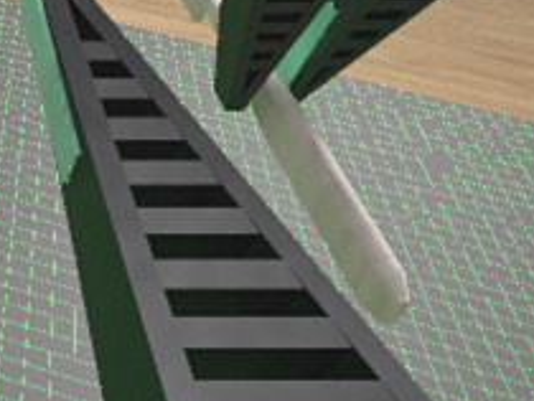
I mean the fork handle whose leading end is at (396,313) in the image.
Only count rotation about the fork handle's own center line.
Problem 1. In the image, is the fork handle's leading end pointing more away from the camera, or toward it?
Toward

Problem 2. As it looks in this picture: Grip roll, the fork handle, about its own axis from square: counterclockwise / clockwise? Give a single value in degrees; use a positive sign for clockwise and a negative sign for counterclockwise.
-13
